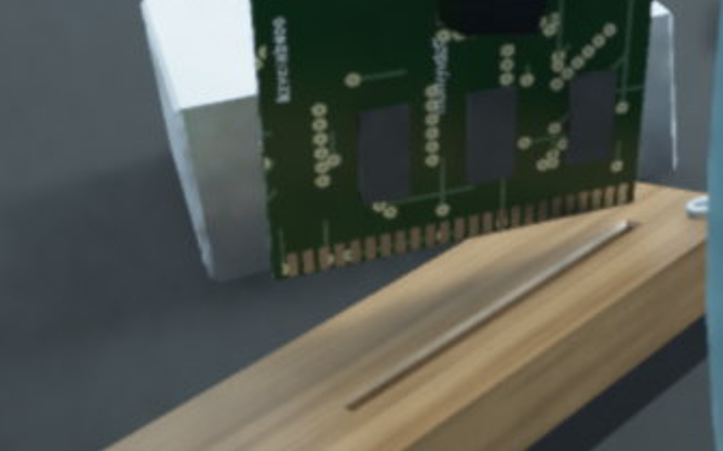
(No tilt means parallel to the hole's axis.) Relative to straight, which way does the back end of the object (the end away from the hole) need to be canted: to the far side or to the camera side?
Far side
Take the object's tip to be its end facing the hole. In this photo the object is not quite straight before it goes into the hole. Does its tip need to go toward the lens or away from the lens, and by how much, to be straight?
Toward the lens, 17°
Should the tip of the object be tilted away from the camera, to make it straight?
No
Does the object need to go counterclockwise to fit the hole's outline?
Yes
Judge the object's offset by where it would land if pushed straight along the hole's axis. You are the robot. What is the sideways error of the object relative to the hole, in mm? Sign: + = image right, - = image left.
-3.3 mm
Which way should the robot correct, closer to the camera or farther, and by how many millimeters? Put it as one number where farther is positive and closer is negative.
-11.5 mm
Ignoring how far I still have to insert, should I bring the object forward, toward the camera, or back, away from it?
I should bring it forward.
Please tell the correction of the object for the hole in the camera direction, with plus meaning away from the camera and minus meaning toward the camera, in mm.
-11.5 mm
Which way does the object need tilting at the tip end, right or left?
Right
